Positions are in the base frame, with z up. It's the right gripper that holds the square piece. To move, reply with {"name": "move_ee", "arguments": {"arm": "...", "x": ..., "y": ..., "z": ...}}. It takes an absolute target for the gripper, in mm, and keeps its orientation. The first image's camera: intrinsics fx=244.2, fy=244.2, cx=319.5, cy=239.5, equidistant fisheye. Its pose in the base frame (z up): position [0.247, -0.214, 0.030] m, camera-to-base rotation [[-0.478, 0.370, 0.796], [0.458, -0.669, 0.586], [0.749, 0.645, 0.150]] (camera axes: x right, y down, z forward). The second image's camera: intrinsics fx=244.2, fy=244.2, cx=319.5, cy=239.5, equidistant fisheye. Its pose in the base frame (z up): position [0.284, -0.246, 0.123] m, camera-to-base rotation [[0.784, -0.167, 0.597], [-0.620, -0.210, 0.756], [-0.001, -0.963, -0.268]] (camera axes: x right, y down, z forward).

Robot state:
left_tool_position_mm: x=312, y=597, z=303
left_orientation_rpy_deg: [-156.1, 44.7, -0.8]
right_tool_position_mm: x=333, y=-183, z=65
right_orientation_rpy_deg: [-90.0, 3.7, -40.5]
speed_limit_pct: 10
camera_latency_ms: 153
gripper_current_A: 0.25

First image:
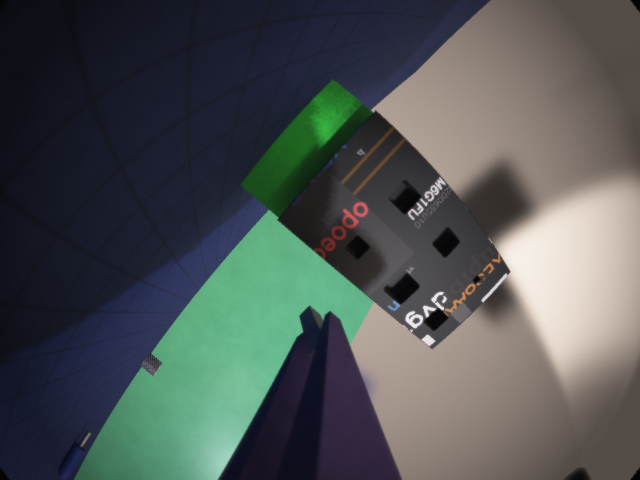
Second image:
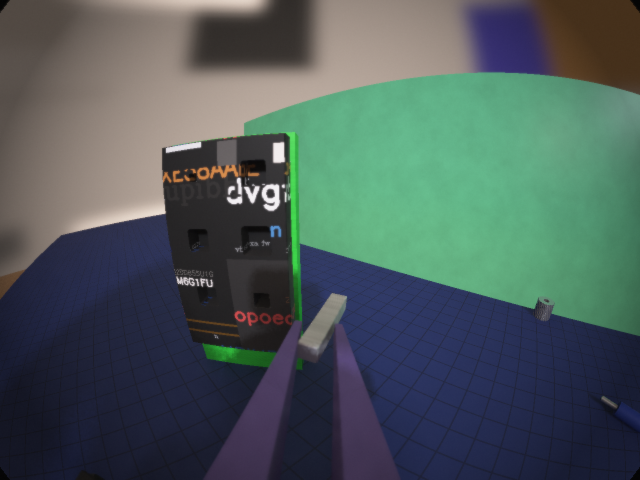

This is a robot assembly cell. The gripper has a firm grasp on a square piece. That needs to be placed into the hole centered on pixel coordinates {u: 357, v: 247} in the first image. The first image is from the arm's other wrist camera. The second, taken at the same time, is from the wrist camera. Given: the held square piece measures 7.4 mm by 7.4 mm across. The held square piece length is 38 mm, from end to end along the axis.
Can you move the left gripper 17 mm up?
{"name": "move_ee", "arguments": {"arm": "left", "x": 312, "y": 597, "z": 320}}
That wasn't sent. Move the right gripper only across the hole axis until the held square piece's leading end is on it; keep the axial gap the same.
{"name": "move_ee", "arguments": {"arm": "right", "x": 304, "y": -158, "z": 60}}
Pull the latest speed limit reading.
10%
